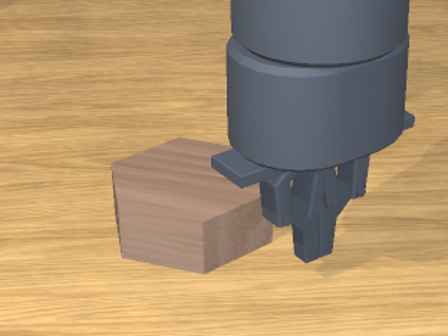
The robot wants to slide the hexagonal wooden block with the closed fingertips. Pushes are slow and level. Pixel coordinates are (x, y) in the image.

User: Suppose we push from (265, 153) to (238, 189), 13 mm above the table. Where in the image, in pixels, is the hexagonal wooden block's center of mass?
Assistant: (191, 202)

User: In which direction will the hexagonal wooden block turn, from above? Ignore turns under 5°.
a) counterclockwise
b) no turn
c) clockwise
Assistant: c
